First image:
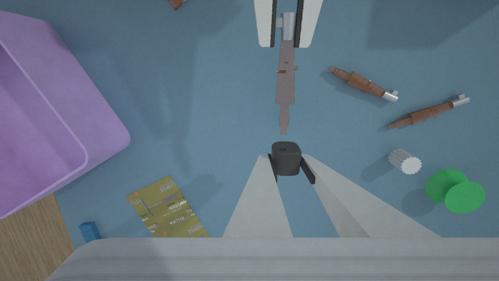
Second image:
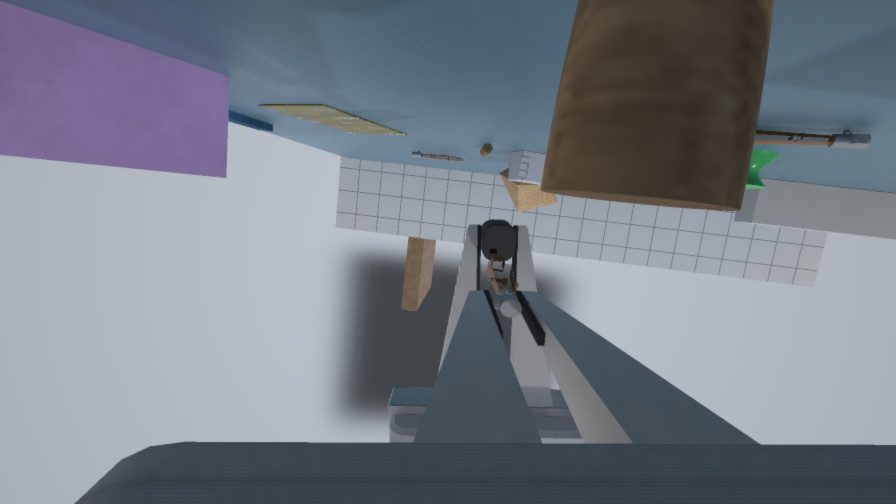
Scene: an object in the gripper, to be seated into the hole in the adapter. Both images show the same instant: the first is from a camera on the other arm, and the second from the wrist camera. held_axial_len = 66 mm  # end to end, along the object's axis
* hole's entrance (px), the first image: (282, 149)

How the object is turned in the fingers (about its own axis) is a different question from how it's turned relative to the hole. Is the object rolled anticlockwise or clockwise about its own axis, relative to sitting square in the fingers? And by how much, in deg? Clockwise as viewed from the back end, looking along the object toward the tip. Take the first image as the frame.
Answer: Can't tell exactly from this view: somewhere between 34° clockwise and 1° anticlockwise. I'd look again from closer, or from another side.
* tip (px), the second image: (495, 256)
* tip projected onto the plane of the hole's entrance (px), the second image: (493, 251)

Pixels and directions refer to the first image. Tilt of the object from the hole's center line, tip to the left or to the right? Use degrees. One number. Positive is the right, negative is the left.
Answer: 1
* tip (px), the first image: (283, 133)
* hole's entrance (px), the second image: (493, 251)
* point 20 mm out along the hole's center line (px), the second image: (497, 260)
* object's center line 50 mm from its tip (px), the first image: (287, 47)
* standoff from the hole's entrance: 0.0108 m

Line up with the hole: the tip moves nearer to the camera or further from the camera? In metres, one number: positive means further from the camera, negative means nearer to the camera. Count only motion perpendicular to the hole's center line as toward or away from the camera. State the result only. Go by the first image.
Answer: 0.0001
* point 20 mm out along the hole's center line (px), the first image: (284, 119)
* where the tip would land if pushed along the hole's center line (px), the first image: (282, 149)

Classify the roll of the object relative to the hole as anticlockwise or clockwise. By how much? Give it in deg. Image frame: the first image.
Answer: Hard to tell from this view: somewhere between 34° clockwise and 1° anticlockwise. A closer look or another angle would help.
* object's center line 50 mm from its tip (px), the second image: (506, 292)

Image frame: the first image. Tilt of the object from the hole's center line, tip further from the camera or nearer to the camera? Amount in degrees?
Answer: further, 3°

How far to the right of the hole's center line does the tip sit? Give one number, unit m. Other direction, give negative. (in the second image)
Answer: 0.0000

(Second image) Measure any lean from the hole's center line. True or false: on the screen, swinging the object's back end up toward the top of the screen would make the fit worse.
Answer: False

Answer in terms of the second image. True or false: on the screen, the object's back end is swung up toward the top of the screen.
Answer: False
